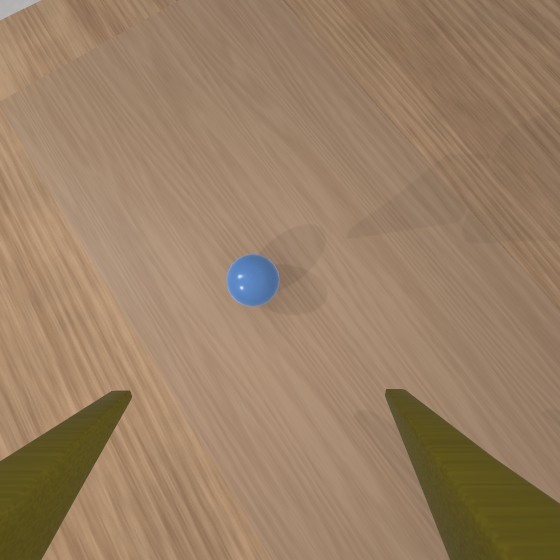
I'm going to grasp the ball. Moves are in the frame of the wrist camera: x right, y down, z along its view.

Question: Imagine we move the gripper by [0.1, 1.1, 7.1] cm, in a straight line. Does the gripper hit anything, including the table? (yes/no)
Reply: no

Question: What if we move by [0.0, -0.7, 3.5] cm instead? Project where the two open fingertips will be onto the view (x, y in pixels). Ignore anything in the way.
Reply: [170, 350] and [357, 349]

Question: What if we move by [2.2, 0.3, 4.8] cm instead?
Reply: [217, 361] and [387, 360]

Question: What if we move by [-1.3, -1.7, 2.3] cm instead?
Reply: [133, 336] and [337, 335]

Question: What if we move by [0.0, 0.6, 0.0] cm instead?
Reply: [131, 409] and [385, 408]

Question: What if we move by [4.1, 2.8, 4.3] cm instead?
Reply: [249, 408] and [424, 407]

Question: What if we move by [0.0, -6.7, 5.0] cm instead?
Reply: [181, 243] and [349, 241]

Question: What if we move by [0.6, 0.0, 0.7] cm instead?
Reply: [154, 384] and [391, 383]

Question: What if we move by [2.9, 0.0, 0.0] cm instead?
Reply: [205, 393] and [460, 392]
